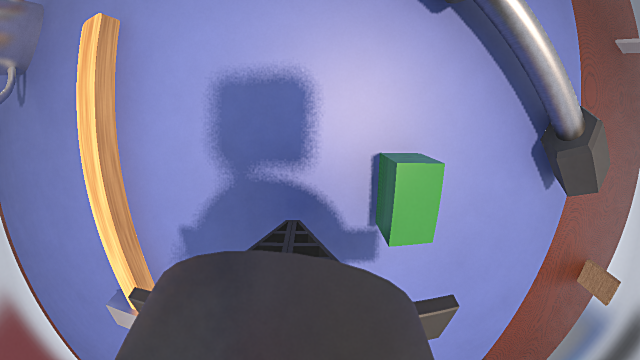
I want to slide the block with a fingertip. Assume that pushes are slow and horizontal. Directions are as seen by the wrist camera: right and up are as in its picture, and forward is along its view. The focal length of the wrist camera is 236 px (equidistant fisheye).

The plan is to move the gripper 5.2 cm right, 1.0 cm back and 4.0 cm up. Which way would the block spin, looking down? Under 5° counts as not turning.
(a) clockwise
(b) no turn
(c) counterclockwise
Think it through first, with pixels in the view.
The push goes from (293, 233) to (411, 144).
In the view, it goes mostly right.
The center of mass is at (406, 196).
The push's line passes above the center of mass.
Pushing right, above the center of mass, turns it clockwise.
Answer: a

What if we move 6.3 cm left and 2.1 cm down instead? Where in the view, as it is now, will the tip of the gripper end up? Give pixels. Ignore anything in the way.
(180, 265)

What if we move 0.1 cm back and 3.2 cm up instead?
(293, 164)
